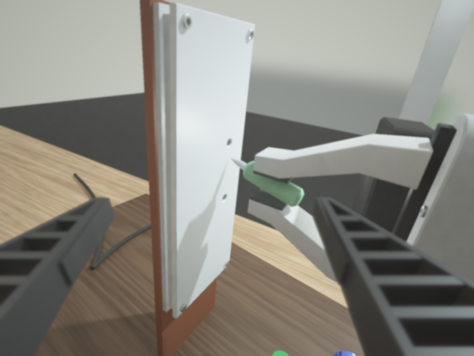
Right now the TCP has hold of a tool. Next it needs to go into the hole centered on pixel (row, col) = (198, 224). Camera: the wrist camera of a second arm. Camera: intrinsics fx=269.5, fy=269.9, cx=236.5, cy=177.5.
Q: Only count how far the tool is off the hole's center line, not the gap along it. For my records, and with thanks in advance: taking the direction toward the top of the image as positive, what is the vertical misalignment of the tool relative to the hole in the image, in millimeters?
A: +26 mm
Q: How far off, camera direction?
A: 13 mm too close to the camera.
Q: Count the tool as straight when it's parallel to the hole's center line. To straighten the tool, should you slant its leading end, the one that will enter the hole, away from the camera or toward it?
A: away
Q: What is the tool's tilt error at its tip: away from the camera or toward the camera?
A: The tip is off by 7° toward the camera.
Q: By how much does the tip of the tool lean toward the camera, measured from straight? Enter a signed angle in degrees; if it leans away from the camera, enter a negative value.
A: 7°
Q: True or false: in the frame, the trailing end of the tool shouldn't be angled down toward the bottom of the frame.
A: True
